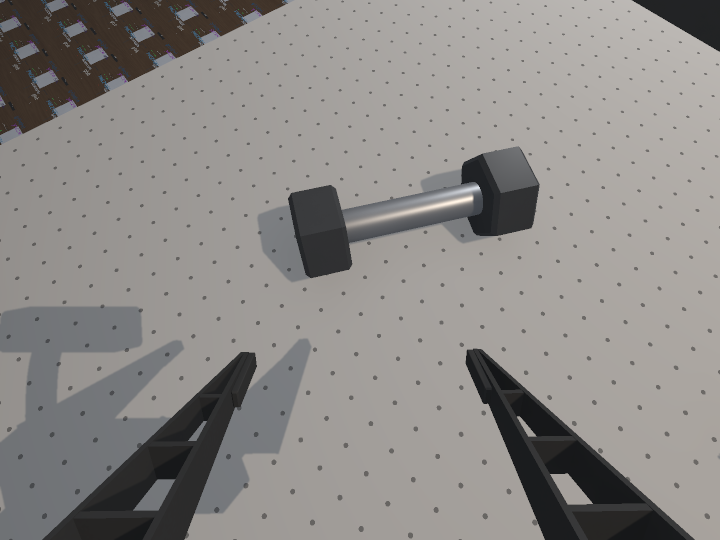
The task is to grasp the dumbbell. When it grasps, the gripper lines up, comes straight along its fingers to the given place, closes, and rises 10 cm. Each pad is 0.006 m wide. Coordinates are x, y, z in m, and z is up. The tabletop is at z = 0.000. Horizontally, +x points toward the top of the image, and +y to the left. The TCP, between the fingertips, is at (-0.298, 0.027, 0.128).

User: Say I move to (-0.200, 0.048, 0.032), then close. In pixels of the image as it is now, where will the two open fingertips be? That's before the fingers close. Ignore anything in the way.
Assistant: (274, 242) and (385, 240)

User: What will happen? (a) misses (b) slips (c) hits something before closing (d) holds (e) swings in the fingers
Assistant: e

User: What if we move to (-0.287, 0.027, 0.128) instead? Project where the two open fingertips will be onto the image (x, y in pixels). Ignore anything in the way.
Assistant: (259, 329) and (462, 326)

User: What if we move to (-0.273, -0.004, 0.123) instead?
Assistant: (341, 298) and (531, 296)

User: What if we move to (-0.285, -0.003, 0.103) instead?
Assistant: (343, 341) and (518, 338)

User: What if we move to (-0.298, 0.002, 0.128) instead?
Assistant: (325, 359) and (535, 356)
